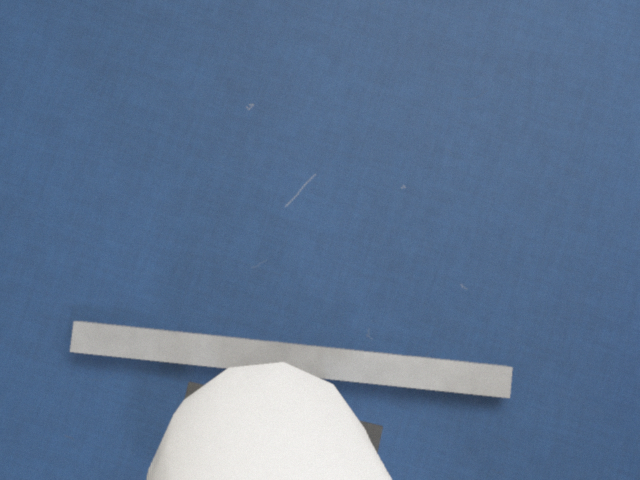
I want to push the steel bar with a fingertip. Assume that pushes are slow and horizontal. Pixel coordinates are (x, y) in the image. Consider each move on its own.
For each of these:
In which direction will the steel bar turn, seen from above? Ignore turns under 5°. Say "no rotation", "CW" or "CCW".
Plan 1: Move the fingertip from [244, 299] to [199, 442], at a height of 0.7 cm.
CCW
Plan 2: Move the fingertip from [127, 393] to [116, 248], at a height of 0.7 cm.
CW
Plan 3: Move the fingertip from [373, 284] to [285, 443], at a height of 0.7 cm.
CW
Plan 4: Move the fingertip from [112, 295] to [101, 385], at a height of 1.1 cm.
CCW
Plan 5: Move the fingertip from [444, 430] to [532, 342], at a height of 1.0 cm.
CCW
